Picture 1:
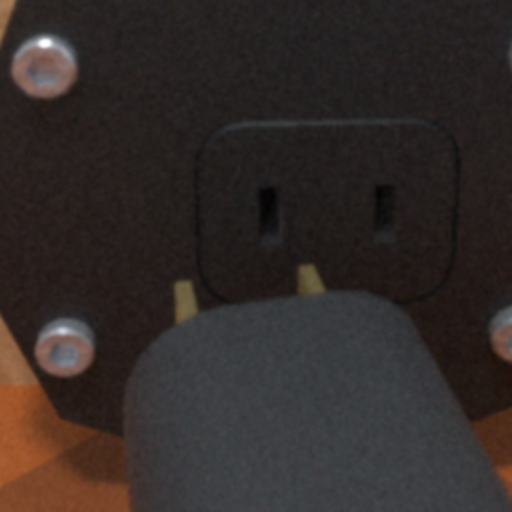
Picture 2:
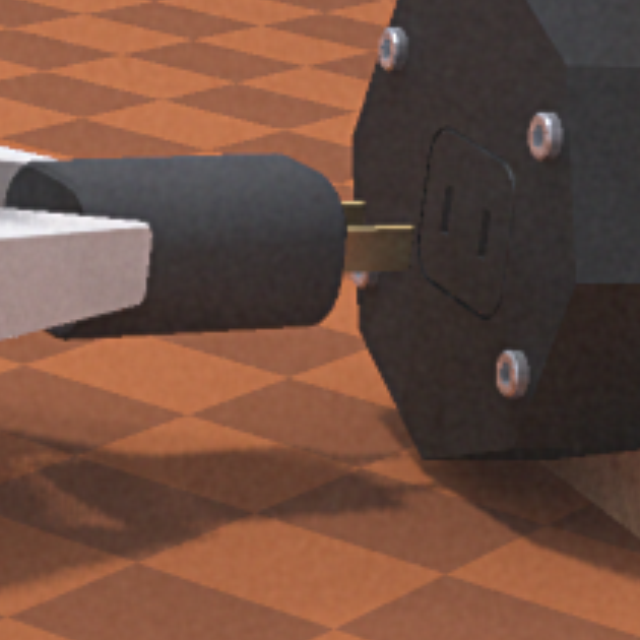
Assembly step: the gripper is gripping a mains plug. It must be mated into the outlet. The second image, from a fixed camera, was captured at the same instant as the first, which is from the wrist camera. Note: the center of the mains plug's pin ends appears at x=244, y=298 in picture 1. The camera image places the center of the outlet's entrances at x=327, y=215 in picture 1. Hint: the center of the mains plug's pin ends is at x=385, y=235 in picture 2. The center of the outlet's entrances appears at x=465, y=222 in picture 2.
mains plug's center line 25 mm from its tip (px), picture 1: x=305, y=498
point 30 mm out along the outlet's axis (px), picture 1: x=367, y=421
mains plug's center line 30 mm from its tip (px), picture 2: x=207, y=242
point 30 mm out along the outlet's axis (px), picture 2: x=269, y=218
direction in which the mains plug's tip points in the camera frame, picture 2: [0.89, -0.02, 0.45]
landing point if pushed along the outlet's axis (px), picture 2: x=434, y=236
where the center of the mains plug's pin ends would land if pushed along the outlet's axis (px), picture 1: x=244, y=255
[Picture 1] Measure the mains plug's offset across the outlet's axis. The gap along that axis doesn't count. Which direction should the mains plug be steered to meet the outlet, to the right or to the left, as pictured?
It should be steered to the right.
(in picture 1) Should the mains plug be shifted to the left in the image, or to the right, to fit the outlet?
It should be shifted to the right.
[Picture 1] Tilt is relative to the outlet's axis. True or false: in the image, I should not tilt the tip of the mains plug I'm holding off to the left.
True
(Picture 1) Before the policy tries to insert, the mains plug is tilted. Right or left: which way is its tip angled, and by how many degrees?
Left, 10 degrees
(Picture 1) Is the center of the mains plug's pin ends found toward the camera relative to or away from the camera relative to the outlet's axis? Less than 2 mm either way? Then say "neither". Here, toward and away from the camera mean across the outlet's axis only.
away
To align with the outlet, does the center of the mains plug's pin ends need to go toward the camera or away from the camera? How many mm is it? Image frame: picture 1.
toward, 3.9 mm
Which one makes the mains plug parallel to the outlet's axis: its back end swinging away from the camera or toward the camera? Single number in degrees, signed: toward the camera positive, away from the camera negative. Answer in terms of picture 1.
1
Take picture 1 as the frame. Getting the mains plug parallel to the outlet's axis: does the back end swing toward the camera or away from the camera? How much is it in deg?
toward, 1 degree
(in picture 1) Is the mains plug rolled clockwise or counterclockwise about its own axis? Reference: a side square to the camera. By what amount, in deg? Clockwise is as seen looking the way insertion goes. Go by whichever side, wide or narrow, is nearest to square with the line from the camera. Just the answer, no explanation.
clockwise, 14 degrees
